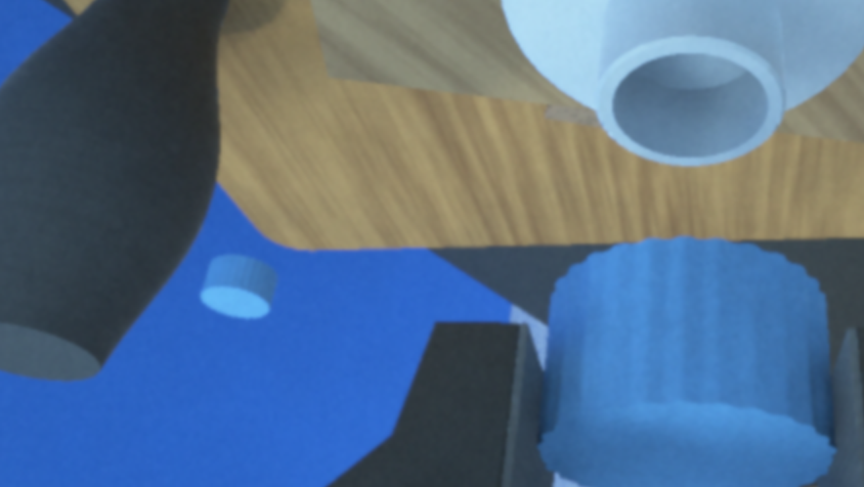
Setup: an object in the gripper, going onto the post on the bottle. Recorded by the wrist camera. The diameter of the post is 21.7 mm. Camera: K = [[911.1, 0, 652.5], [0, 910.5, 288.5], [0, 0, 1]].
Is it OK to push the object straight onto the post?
Yes. It's lined up and straight, so push it straight on.

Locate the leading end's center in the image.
(687, 310)

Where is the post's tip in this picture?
(690, 109)

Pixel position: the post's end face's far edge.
(689, 165)

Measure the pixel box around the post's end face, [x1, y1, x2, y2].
[598, 42, 781, 165]

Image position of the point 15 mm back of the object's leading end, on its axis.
(685, 455)

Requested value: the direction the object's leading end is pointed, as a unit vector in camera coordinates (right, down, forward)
[0.03, -0.87, 0.50]

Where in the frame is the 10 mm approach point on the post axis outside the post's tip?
(689, 180)

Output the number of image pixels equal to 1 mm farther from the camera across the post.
5.9

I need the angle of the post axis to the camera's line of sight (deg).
49°

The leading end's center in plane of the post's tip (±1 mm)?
no

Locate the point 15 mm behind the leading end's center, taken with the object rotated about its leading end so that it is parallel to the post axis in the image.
(685, 455)

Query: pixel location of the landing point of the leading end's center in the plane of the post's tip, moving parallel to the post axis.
(690, 109)
